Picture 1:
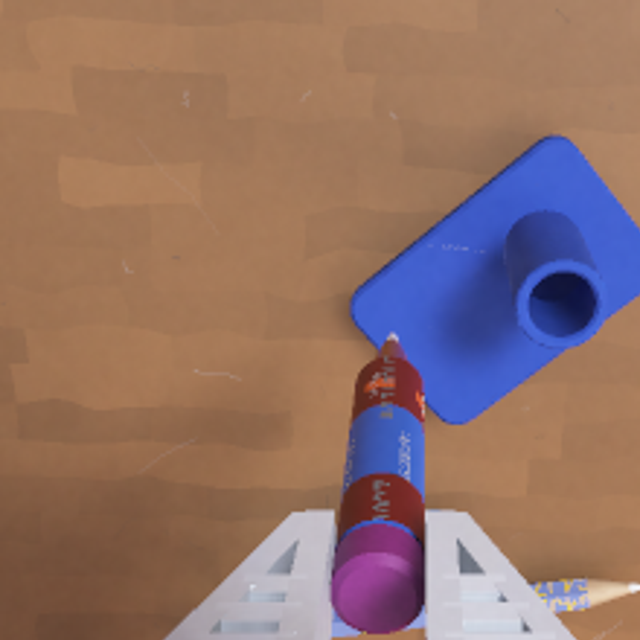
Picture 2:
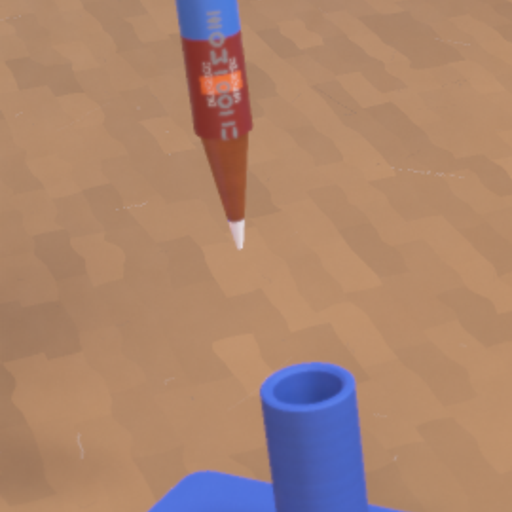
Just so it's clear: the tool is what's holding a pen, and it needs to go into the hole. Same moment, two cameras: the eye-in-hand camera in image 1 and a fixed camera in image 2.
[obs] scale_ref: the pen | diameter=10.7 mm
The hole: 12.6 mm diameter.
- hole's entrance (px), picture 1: (562, 306)
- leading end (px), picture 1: (392, 335)
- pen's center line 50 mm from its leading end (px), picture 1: (385, 459)
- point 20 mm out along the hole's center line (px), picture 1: (574, 343)
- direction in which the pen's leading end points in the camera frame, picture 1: [0.00, -0.43, 0.90]
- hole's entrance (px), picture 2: (307, 384)
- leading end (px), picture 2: (239, 247)
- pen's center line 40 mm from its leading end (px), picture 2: (212, 47)
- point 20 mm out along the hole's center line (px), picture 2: (295, 286)
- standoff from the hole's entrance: 14.8 mm
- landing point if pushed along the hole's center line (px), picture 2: (249, 316)
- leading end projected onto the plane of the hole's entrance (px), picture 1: (394, 308)
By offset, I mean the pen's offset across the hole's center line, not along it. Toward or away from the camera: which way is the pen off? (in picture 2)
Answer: Away from the camera
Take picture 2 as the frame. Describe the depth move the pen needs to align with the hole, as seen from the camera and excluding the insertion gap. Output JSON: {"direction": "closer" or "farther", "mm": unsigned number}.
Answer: {"direction": "closer", "mm": 29.6}
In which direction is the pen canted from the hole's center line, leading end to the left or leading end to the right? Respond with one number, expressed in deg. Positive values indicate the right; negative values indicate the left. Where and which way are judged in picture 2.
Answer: 0
